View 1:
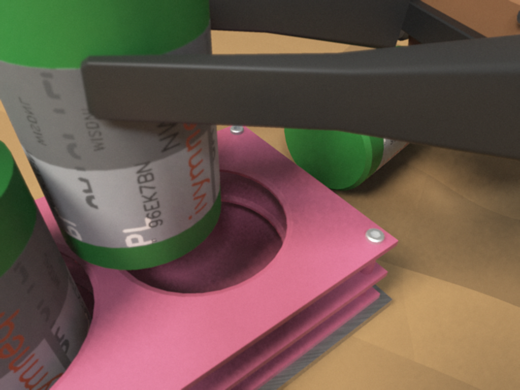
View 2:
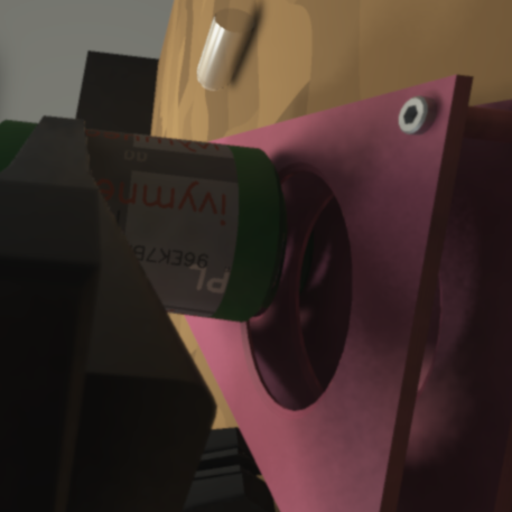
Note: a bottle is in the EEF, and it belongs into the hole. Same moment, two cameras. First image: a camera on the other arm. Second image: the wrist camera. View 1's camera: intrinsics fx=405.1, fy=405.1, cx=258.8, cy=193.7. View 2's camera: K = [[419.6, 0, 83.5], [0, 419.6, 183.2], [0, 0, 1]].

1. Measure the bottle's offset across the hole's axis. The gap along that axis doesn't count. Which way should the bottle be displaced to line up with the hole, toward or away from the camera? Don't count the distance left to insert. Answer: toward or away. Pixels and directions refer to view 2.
toward

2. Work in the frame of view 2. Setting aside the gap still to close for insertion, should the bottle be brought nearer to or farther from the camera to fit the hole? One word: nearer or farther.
nearer

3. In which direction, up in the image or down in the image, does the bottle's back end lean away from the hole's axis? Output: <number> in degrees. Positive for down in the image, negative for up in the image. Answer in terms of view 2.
1

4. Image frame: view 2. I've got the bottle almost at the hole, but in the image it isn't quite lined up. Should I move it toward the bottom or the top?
bottom

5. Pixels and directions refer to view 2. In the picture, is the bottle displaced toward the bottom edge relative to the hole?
No
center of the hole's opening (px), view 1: (200, 218)
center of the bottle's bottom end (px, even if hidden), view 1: (144, 212)
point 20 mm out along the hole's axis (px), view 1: (195, 173)
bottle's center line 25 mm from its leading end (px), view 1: (130, 151)
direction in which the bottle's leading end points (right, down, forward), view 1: [-0.02, 0.74, 0.67]
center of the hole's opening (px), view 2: (280, 282)
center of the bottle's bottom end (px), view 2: (249, 233)
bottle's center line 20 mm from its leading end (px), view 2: (182, 225)
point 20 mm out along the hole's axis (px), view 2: (204, 270)
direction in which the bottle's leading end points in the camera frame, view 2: [0.99, 0.12, -0.06]
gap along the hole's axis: 4 mm
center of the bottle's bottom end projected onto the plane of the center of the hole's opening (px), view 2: (264, 236)
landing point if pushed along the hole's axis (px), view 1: (147, 221)

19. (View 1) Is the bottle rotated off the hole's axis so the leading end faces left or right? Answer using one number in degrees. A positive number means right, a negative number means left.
-1
